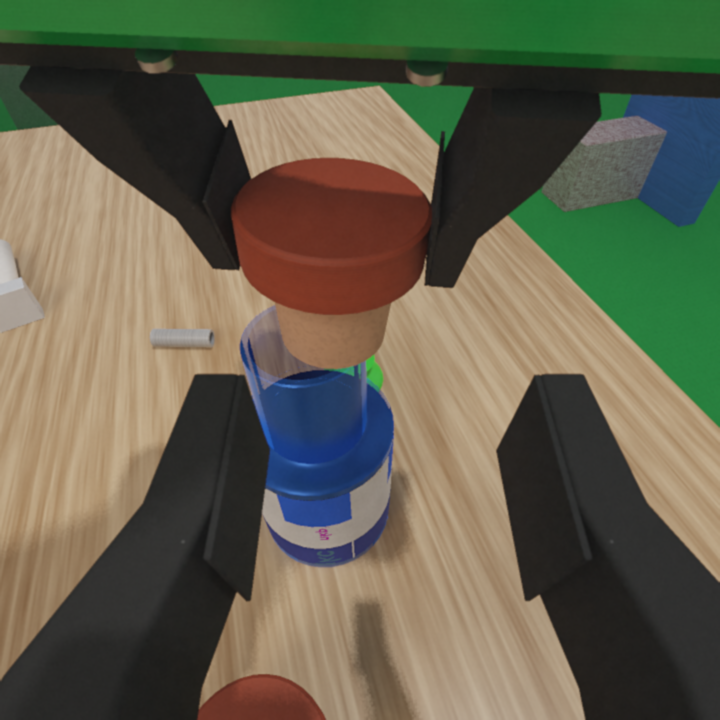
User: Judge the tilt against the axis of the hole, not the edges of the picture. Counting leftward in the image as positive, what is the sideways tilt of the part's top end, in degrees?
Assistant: -3.2°
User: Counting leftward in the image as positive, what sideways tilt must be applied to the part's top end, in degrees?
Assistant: 3.2°
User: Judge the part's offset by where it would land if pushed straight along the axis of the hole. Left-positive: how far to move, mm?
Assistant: 8.5 mm
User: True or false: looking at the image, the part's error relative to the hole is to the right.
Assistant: True
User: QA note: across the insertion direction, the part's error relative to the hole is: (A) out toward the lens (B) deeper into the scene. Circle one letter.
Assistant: A
